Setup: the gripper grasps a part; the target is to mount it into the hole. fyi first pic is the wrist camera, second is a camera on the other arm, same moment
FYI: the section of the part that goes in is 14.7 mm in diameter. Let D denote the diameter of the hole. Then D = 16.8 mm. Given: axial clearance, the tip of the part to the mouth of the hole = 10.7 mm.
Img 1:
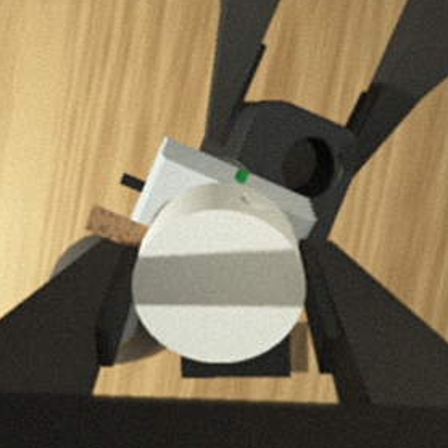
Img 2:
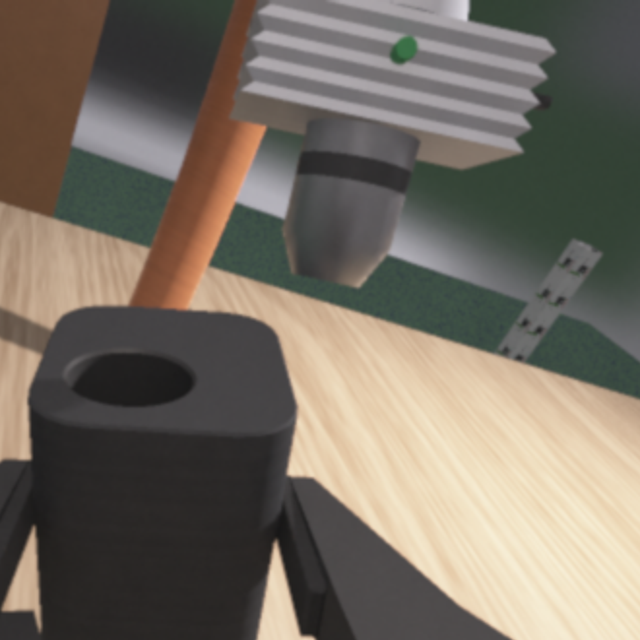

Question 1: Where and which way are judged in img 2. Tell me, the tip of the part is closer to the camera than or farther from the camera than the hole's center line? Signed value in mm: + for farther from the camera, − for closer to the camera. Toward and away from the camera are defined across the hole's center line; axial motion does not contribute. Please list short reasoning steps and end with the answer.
Img 2: tip at [325, 280], hole at [130, 375]
Img 1: tip at [221, 179], hole at [312, 168]
Let g be the gap along the axis, d the offset away from img 2's camera, and s the offset to the right in img 2
s ≈ 24.7 mm
In img 2 it looks 14.0 mm out along the axis: 0.9 g + 0.43 d - 0.06 s = 14.0
In img 1 it looks 8.4 mm across the axis (down is positive): 0.98 d - 0.2 s = 8.4
Solving: g = 10.7 mm, d = 13.6 mm
So: 13.6
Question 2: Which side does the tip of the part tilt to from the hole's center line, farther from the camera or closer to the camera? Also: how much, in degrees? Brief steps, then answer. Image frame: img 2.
If it were straight, the part would be seen about 73° from end-on
It's seen about 90° from end-on
Its rear end leans 90 - 73 = 17° farther from the camera, so its tip points closer to the camera
So: 17° closer
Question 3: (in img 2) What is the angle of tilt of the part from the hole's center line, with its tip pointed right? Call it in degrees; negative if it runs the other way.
-6
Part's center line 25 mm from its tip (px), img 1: [220, 216]
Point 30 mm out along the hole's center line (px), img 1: [361, 181]
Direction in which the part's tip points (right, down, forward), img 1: [0.03, -0.41, 0.91]
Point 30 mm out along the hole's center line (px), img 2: [138, 127]
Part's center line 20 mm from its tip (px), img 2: [365, 124]
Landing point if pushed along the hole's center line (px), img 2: [312, 352]
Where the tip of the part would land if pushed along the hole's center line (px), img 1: [213, 174]
